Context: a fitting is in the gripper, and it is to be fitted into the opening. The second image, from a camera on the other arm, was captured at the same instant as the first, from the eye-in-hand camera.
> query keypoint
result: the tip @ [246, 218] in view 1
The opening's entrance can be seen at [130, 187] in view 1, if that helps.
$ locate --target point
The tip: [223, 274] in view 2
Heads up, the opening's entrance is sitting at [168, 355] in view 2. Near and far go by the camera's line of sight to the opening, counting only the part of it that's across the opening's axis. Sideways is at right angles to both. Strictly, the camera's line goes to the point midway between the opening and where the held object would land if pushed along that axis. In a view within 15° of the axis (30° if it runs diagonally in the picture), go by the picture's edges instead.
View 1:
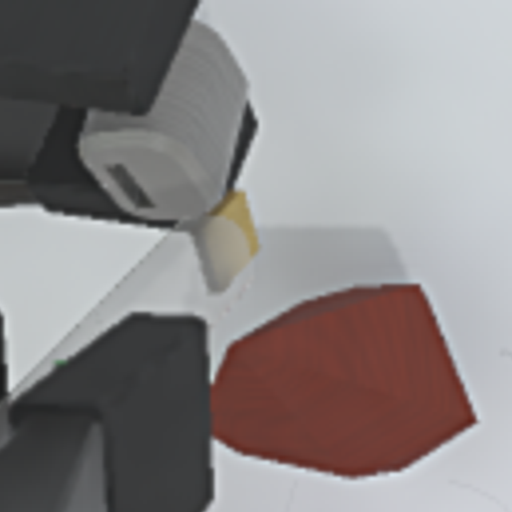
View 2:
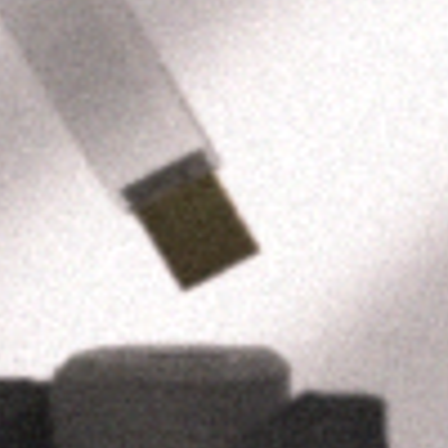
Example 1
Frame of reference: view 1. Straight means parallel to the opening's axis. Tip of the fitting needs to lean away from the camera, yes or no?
No
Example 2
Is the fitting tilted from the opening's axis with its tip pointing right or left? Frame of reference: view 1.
right
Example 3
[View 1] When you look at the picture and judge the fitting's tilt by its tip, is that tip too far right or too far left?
The tip is too far right.
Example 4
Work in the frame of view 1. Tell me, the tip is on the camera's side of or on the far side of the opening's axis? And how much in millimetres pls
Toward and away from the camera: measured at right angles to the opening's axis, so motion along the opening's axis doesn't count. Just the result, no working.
camera's side, 11.3 mm
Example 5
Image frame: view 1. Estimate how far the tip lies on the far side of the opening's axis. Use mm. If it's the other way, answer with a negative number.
-11.3
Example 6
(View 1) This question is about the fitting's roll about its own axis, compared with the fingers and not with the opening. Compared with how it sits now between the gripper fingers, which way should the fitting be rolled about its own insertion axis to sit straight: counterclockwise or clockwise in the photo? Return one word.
clockwise
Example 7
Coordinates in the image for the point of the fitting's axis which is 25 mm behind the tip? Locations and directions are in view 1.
[171, 301]
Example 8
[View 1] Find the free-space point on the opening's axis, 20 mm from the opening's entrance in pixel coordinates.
[98, 295]
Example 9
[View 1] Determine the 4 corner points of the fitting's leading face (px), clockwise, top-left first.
[232, 189], [244, 189], [260, 246], [248, 247]
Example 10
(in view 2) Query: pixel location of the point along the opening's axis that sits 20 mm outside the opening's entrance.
[164, 166]
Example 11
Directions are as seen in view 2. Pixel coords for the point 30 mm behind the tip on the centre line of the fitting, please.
[87, 46]
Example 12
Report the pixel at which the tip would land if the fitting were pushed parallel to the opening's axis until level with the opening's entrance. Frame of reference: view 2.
[224, 333]
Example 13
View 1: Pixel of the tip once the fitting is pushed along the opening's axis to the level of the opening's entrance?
[255, 180]
